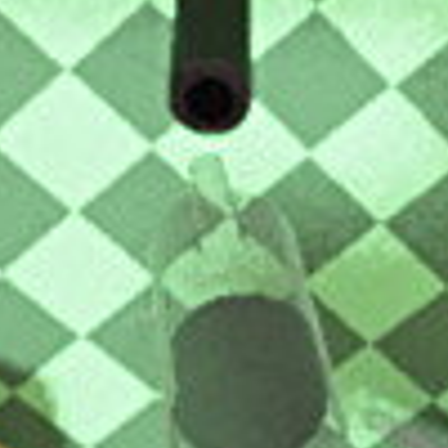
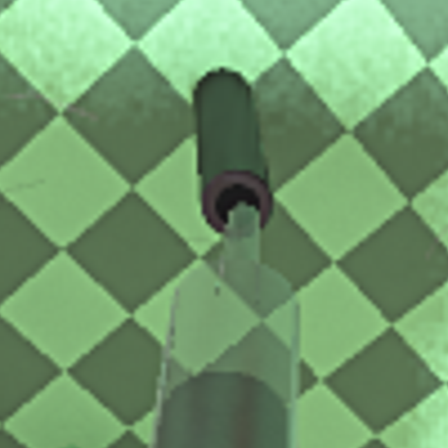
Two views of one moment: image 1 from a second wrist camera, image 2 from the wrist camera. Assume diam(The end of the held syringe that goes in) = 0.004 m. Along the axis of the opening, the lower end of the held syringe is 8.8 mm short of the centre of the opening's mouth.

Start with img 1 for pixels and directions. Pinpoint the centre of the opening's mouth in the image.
[210, 100]

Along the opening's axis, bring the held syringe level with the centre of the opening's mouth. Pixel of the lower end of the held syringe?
[208, 122]

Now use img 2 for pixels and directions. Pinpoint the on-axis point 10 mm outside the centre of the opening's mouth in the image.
[242, 243]

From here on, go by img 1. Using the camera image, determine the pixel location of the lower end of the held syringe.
[206, 168]

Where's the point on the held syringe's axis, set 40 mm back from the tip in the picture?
[250, 397]

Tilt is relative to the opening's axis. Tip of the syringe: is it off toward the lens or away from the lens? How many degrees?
Away from the lens, 7.0°

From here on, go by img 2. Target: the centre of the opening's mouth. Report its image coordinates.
[237, 206]

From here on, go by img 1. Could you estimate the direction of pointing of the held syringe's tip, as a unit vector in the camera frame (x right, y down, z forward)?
[-0.20, -0.54, 0.82]

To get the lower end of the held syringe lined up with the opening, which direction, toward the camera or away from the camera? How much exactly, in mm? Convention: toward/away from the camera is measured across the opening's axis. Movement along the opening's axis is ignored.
toward, 2.2 mm

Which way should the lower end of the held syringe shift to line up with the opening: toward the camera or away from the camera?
toward

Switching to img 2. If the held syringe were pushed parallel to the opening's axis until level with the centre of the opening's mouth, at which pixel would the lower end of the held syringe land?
[239, 186]

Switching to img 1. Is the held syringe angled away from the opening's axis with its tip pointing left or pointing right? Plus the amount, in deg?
left, 5.1°

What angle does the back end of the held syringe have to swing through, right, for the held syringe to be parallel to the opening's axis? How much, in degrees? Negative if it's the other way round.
-5.1

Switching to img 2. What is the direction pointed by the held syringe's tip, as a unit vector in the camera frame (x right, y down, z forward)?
[0.00, -0.67, 0.75]

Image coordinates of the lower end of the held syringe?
[244, 218]

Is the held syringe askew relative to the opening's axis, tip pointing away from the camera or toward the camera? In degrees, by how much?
toward, 5.6°

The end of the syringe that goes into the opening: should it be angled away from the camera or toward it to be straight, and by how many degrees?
Away from the camera, 5.6°
